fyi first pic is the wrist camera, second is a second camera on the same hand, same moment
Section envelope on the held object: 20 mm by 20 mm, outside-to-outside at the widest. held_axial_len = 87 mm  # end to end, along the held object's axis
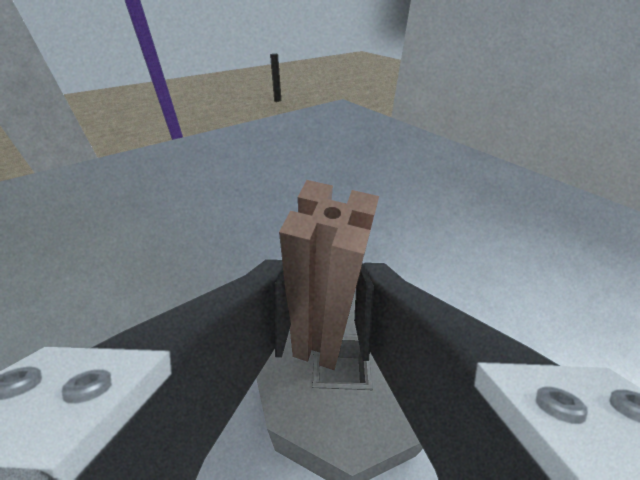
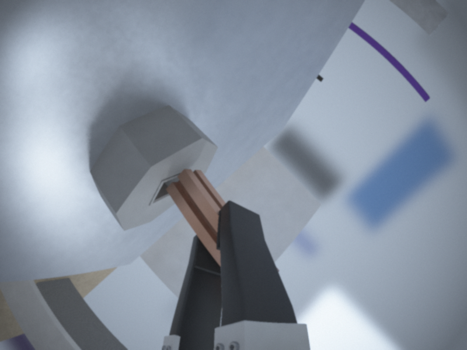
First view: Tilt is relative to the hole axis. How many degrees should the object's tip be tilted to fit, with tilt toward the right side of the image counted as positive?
2°
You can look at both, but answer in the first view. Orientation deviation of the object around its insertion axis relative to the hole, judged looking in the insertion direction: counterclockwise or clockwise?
clockwise
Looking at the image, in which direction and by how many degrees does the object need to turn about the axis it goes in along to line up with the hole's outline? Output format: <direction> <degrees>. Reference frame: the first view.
counterclockwise 15
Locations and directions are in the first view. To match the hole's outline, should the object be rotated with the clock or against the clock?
against
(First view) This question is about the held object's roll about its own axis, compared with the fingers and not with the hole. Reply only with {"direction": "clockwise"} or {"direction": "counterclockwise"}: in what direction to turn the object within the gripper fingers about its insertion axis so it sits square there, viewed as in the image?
{"direction": "counterclockwise"}
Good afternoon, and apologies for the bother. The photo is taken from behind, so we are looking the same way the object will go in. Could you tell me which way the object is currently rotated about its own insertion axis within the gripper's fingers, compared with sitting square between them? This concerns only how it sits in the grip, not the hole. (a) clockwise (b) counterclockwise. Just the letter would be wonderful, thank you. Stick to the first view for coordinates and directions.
a
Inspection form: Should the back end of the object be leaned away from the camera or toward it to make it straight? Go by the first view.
The back end should be leaned 8° away from the camera.
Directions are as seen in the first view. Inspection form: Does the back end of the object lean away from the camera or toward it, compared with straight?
The back end leans 8° toward the camera.
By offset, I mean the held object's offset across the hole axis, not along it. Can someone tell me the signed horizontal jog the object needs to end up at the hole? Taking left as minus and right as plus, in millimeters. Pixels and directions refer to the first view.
+10.9 mm
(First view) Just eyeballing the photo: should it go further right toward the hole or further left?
It should go further right.
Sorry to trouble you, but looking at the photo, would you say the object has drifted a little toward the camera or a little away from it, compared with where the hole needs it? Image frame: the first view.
away
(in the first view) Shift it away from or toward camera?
Toward
